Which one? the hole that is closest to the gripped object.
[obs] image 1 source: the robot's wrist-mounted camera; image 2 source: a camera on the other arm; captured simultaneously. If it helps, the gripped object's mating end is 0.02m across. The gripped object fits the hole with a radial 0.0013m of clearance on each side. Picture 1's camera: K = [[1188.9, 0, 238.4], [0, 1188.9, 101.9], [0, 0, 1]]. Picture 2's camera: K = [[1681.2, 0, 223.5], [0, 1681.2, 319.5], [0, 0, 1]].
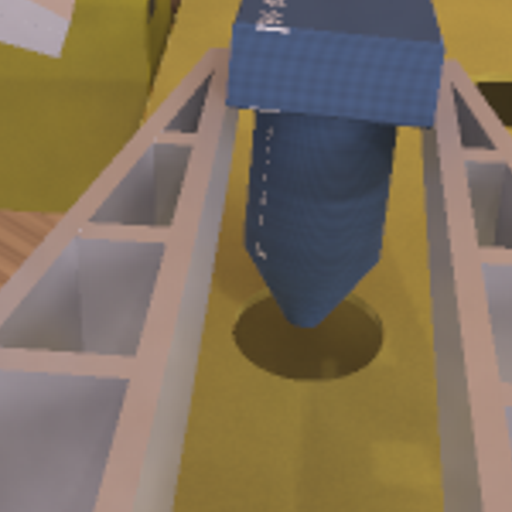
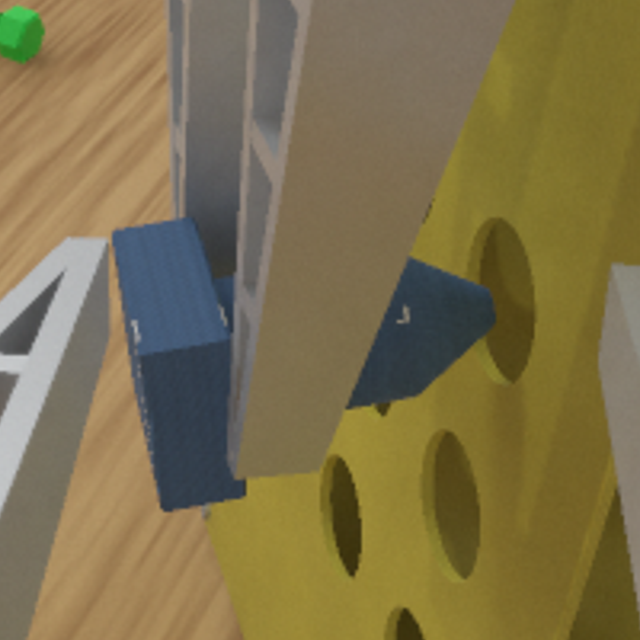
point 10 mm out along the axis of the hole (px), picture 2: [428, 305]
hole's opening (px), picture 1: [307, 328]
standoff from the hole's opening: 1.6 mm
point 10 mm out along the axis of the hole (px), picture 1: [310, 274]
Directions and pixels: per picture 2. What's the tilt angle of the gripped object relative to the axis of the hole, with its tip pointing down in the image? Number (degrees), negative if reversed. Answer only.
-6.1
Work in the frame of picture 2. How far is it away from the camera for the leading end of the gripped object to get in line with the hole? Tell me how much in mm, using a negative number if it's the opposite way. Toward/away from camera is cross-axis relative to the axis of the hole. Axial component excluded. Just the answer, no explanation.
+0.4
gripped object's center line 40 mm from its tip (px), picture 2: [193, 360]
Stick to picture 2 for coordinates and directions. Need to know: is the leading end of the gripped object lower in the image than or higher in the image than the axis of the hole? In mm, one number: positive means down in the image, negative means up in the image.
+0.8
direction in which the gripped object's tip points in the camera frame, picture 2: [0.98, -0.17, 0.10]
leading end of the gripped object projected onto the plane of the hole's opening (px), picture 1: [303, 326]
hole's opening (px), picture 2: [498, 301]
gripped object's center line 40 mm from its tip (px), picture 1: [333, 61]
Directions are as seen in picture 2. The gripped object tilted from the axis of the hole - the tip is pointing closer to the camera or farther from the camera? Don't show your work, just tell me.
closer
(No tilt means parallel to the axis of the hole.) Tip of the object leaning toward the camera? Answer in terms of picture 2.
Yes
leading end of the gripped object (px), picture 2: [489, 307]
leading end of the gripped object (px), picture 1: [303, 318]
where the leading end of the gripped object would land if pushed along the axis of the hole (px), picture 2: [500, 306]
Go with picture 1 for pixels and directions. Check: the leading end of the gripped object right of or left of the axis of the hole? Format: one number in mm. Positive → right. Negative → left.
-0.7
